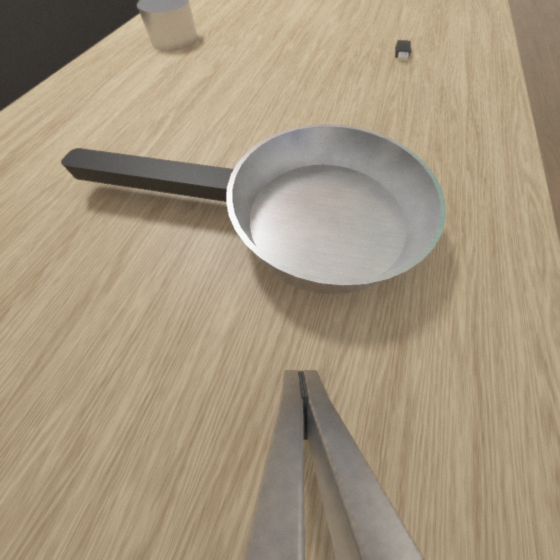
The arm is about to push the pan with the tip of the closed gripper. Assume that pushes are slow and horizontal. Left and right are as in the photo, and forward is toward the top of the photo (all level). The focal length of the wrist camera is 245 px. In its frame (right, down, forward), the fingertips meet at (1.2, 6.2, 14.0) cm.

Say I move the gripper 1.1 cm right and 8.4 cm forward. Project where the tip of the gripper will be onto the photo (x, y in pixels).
(311, 261)

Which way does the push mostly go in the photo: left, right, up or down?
up

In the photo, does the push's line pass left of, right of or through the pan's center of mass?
Through it

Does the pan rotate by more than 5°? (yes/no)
no

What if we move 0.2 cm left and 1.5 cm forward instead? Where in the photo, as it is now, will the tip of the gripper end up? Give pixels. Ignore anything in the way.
(296, 361)

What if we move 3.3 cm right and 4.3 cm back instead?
(370, 483)

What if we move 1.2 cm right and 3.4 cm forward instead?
(317, 330)

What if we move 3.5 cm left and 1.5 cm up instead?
(235, 387)

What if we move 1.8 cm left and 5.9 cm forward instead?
(270, 294)

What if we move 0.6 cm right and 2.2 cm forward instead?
(309, 348)
